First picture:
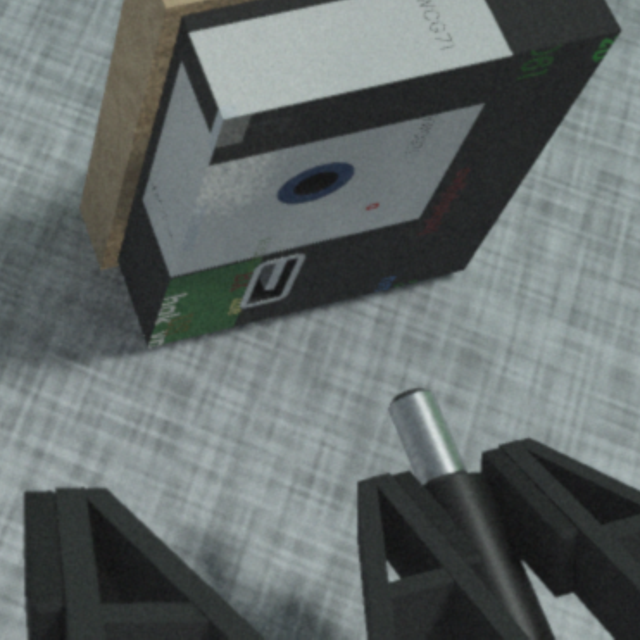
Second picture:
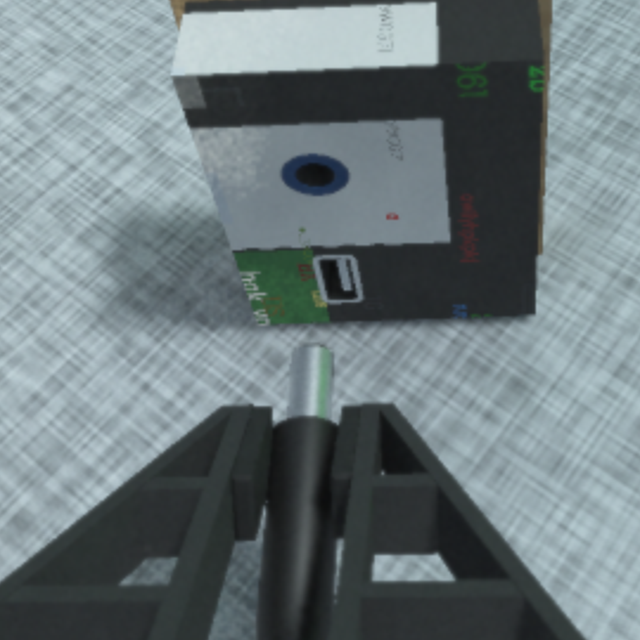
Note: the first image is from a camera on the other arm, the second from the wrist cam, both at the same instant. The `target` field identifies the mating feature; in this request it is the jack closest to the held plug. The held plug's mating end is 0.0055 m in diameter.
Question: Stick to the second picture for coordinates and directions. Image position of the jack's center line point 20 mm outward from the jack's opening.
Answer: (305, 295)
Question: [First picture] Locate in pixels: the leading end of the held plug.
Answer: (408, 394)
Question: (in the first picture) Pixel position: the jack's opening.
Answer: (315, 183)
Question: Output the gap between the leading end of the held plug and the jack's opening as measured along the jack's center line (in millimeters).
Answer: 26.9 mm
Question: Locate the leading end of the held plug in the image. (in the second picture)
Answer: (313, 350)
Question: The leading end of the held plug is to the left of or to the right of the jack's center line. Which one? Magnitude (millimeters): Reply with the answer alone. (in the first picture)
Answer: right, 0.3 mm
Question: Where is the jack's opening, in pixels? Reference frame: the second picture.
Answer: (315, 175)
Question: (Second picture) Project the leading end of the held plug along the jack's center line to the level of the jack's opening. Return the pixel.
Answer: (325, 183)
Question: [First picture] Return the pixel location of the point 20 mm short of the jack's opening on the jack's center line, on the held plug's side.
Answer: (379, 334)
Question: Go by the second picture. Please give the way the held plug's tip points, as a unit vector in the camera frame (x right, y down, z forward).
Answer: [-0.01, -0.76, 0.65]
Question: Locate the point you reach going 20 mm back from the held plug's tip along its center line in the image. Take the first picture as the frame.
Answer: (481, 567)
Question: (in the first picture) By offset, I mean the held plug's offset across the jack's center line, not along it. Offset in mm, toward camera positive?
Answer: -2.4 mm
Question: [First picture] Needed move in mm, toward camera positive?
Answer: 2.4 mm
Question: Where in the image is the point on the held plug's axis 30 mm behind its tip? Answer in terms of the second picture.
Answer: (296, 593)
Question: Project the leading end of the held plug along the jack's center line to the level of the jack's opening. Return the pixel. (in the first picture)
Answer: (321, 189)
